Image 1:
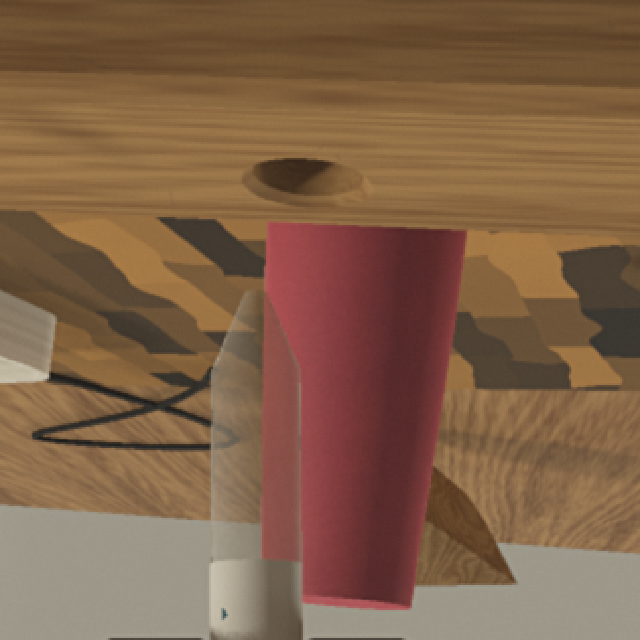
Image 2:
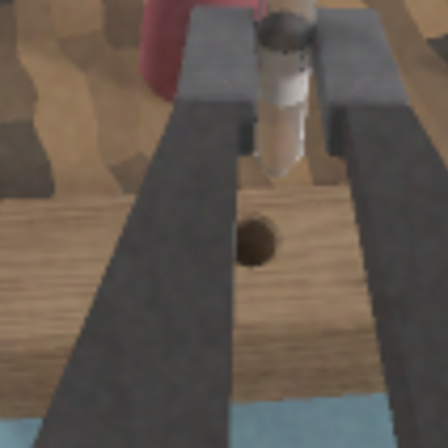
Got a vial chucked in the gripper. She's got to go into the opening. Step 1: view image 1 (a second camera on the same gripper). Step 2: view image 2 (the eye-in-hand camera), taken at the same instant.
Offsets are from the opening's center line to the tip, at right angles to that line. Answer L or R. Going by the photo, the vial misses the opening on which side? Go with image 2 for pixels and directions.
R
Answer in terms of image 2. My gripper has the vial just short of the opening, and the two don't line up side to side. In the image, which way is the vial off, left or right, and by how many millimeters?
Right, 2.4 mm
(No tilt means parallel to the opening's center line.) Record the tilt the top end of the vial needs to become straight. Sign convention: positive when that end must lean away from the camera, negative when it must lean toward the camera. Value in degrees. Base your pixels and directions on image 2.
2°
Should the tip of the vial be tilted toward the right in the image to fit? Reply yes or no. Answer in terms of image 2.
no
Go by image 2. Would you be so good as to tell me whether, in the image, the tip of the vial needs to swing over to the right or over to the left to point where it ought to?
It needs to swing 5° over to the left.
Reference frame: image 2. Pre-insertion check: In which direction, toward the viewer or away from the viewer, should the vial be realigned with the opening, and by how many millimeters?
Toward the viewer, 10.6 mm
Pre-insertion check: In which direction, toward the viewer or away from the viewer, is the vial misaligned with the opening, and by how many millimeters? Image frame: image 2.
Away from the viewer, 10.6 mm
